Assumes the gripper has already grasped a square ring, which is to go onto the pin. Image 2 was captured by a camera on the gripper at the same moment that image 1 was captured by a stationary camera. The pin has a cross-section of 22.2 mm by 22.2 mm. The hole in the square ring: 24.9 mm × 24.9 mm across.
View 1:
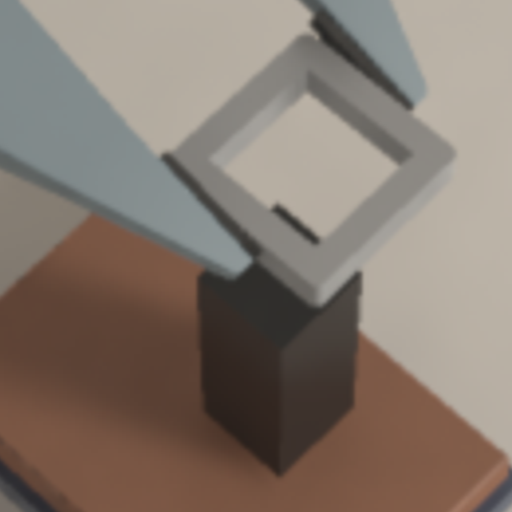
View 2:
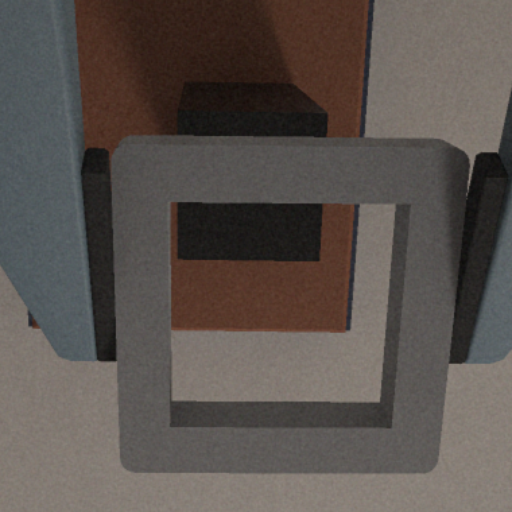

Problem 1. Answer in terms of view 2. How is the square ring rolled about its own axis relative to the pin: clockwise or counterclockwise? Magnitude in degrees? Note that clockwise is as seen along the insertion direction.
0 deg
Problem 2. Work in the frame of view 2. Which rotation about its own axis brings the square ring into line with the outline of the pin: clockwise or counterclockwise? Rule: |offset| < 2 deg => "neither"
neither
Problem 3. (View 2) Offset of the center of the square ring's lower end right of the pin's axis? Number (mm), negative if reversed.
1.5
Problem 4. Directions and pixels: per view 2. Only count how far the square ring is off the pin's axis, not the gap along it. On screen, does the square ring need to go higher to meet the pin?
Yes
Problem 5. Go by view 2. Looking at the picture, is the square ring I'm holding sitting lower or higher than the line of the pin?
lower
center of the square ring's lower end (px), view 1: (310, 178)
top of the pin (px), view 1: (279, 275)
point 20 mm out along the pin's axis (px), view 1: (280, 225)
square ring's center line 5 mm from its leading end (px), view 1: (311, 164)
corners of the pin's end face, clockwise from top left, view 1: (196, 276), (277, 201), (362, 273), (281, 350)
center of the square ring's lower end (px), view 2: (279, 300)
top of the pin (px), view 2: (250, 188)
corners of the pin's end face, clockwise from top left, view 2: (177, 110), (328, 113), (319, 261), (177, 259)
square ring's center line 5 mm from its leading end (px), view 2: (283, 312)
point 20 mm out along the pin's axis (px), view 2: (257, 213)
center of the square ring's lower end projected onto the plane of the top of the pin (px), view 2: (260, 225)
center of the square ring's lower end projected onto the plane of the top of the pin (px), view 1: (307, 287)
